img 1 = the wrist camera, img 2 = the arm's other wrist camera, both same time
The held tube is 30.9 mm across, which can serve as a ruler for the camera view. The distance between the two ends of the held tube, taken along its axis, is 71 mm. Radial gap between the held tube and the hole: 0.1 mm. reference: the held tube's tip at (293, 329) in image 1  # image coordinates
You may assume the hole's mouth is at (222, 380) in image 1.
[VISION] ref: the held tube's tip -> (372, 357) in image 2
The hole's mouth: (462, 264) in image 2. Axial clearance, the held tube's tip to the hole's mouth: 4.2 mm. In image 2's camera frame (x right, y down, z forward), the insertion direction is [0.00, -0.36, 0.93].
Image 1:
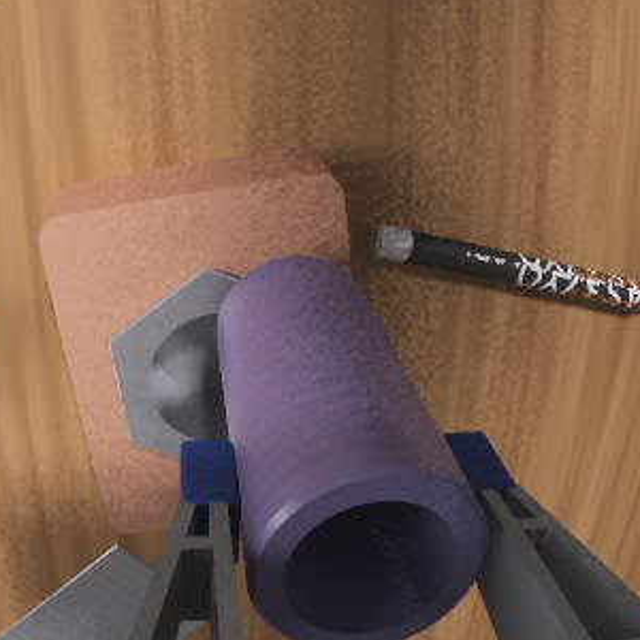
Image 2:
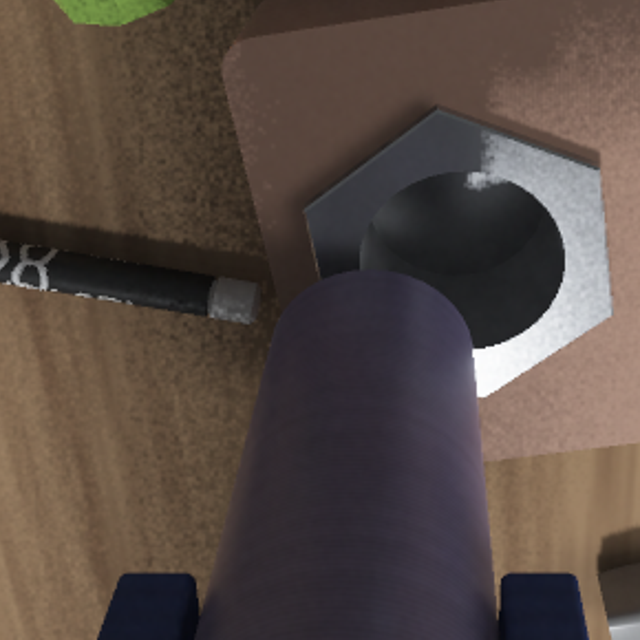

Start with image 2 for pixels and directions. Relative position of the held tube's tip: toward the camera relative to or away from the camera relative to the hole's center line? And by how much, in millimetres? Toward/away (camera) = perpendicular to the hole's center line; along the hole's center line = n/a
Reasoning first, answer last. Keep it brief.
Image 2: tip at (372, 357), hole at (462, 264)
Image 1: tip at (293, 329), hole at (222, 380)
Let g be the gap along the axis, d the offset away from image 2's camera, and s the offset to the right in image 2
s ≈ -13.6 mm
In image 2 it looks 12.7 mm out along the axis: 0.52 g + 0.85 d + 0.08 s = 12.7
In image 1 it looks -8.2 mm out along the axis: 0.48 g - 0.87 d - 0.12 s = -8.2
Solving: g = 4.2 mm, d = 13.6 mm
Answer: Away, 13.6 mm
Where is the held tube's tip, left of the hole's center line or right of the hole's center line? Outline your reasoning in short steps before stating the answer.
Tip at (372, 357), hole at (462, 264)
Gap along the axis ≈ 4.2 mm
Pushed straight in, it lands at (373, 340)
Its miss has a component of 88.6 px left
Scale that way ≈ 6.5 px/mm
Offset = 88.6 / 6.5 = 13.6 mm
Answer: Left
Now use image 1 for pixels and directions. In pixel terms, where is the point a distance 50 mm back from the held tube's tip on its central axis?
(342, 475)
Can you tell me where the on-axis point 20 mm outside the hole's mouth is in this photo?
(229, 431)
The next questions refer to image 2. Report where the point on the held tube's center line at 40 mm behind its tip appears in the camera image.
(353, 583)
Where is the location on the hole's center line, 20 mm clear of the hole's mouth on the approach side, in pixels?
(469, 345)
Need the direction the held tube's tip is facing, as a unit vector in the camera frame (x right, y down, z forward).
[0.00, -0.36, 0.93]
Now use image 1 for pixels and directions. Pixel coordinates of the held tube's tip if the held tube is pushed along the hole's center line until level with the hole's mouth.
(290, 320)
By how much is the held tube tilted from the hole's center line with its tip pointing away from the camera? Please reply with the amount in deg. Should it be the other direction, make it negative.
0
